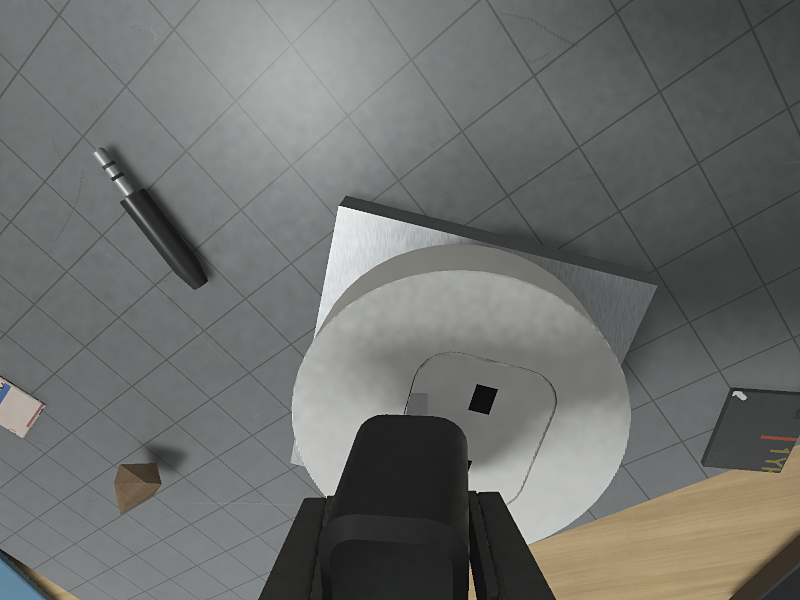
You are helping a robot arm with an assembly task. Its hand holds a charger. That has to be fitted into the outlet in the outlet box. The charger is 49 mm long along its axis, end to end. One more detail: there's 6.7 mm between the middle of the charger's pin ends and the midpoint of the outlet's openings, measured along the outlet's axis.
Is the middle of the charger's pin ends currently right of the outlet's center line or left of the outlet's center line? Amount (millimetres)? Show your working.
Tip at (419, 445), outlet at (470, 435)
Gap along the axis ≈ 6.7 mm
Pushed straight in, it lands at (421, 428)
Its miss has a component of 49.0 px left
Scale that way ≈ 4.01 px/mm
Offset = 49.0 / 4.01 = 12.2 mm
Answer: 12.2 mm left
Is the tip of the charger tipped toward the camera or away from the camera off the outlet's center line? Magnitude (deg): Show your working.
Tip at (419, 445)
30 mm back along its center line: (406, 540)
If it were straight, that would be at (412, 548)
The difference has a component of 7.9 px toward the camera
At about 4.15 px/mm, that's 7.9 / 4.15 = 1.9 mm
Its tail end leans asin(1.9 / 30) = 4° that way, so its tip points away from the camera
Answer: 4° away
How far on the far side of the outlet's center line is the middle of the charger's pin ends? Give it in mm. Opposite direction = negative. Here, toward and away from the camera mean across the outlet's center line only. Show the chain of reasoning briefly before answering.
Tip at (419, 445), outlet at (470, 435)
Gap along the axis ≈ 6.7 mm
Pushed straight in, it lands at (421, 428)
Its miss has a component of 6.8 px toward the camera
Scale that way ≈ 3.34 px/mm
Offset = 6.8 / 3.34 = 2.0 mm
Answer: -2.0
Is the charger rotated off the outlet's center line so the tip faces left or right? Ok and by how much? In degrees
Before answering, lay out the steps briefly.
Tip at (419, 445)
30 mm back along its center line: (406, 540)
If it were straight, that would be at (412, 548)
The difference has a component of 5.8 px left
At about 5.48 px/mm, that's 5.8 / 5.48 = 1.1 mm
Its tail end leans asin(1.1 / 30) = 2° that way, so its tip points right
Answer: 2° right
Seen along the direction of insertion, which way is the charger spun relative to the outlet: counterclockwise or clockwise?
It's spun counterclockwise.
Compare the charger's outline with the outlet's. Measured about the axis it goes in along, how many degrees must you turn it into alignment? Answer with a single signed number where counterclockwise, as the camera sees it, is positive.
-15 degrees
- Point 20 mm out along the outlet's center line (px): (474, 493)
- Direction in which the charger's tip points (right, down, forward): [0.12, -0.30, 0.95]
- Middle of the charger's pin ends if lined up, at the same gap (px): (471, 453)
